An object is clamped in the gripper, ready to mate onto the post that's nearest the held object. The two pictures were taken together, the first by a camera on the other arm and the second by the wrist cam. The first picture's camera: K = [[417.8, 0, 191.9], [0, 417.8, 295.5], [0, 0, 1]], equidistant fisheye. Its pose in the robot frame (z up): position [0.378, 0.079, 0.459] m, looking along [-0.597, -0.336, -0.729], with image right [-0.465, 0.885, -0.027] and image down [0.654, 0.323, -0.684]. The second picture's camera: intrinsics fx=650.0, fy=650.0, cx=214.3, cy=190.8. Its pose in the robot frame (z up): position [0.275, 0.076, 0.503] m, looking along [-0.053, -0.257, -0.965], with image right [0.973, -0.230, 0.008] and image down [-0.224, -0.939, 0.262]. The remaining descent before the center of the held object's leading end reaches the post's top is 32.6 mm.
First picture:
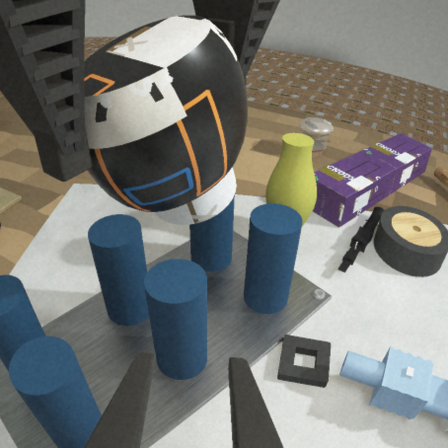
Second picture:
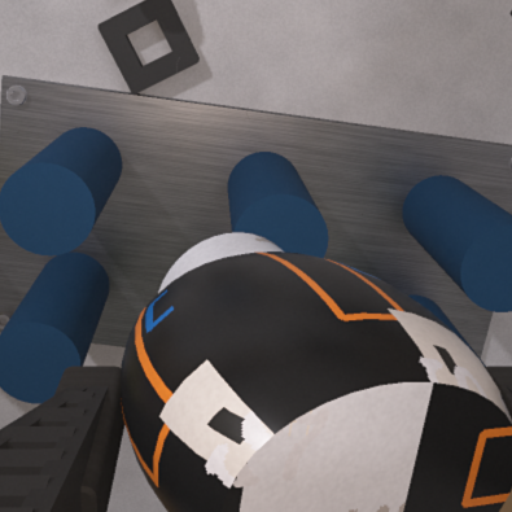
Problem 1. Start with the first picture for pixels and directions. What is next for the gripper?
Tilt the object's back end 13° right and 13° away from the camera, pivoting on its leading end. Move the object 8 mm left and 12 mm toward the camera. Then push it straight on.
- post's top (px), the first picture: (175, 279)
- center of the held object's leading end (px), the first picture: (192, 190)
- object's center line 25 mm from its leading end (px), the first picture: (173, 138)
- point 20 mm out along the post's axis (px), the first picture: (172, 239)
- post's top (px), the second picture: (280, 240)
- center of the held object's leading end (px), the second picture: (228, 304)
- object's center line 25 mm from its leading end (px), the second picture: (277, 364)
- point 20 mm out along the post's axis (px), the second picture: (289, 269)
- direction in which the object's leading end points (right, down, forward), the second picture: [-0.32, -0.26, 0.91]
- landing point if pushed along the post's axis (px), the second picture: (225, 250)
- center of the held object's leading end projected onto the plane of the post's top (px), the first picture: (194, 258)
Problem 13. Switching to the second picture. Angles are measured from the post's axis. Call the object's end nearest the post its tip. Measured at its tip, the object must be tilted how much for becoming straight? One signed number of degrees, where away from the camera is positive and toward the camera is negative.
+5°
